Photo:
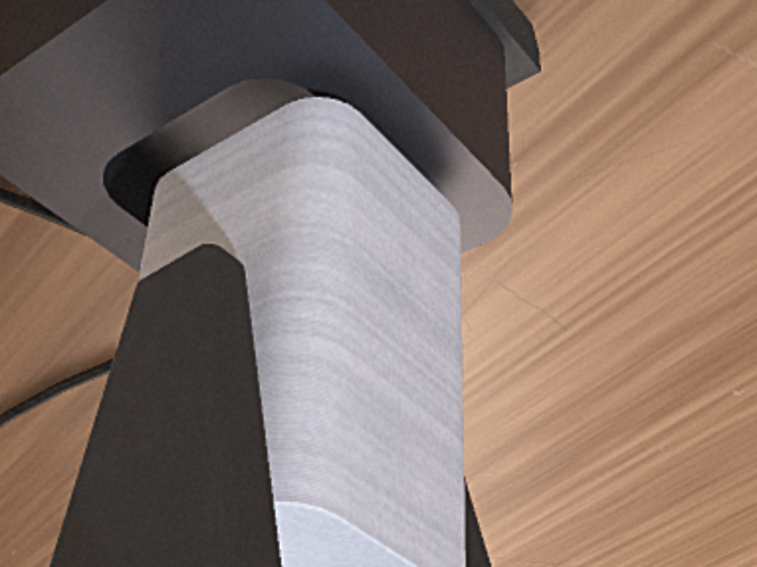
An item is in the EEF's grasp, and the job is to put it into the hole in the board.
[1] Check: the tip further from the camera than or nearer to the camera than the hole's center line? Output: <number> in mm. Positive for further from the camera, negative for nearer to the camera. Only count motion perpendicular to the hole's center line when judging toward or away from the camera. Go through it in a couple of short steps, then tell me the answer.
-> Tip at [308, 210], hole at [261, 197]
Gap along the axis ≈ 3.9 mm
Pushed straight in, it lands at [309, 188]
Its miss has a component of 13.9 px nearer to the camera
Scale that way ≈ 5.05 px/mm
Offset = 13.9 / 5.05 = 2.8 mm
Answer: -2.8
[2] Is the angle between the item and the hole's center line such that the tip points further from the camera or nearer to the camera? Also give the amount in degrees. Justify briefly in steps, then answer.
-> If it were straight, the item would be seen about 49° from end-on
It's seen about 48° from end-on
Its back end leans 49 - 48 = 1° nearer to the camera, so its tip points further from the camera
Answer: Further, 1 deg
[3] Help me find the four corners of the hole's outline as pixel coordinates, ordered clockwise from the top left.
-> [78, 176], [276, 58], [442, 217], [250, 304]
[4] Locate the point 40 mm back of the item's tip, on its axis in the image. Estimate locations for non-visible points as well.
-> [284, 482]
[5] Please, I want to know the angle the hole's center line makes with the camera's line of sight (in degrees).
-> 49 deg
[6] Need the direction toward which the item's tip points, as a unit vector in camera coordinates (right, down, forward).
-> [0.07, -0.82, 0.57]
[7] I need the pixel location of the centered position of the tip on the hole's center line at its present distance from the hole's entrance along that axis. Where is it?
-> [259, 219]
